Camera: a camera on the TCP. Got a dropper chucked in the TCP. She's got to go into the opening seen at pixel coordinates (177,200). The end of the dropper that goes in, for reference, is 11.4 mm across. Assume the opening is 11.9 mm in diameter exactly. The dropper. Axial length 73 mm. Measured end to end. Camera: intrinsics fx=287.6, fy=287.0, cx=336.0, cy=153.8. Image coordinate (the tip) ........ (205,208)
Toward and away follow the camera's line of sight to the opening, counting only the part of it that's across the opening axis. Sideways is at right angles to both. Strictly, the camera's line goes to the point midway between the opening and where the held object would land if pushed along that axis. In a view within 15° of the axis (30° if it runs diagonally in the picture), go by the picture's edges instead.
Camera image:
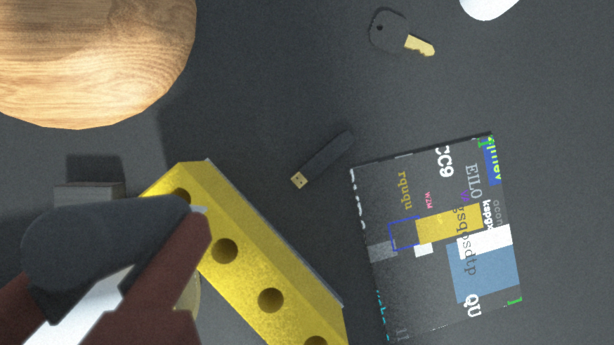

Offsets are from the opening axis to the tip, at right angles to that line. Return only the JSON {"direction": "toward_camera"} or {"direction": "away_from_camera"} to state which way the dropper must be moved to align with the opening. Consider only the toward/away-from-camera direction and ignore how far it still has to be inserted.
{"direction": "away_from_camera"}
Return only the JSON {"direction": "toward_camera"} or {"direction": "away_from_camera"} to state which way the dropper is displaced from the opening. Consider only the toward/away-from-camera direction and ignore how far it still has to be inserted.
{"direction": "toward_camera"}
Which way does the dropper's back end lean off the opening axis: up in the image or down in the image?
up
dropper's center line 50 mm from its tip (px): (135,229)
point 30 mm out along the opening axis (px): (136,214)
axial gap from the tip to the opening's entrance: 0.2 mm
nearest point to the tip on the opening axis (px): (177,200)
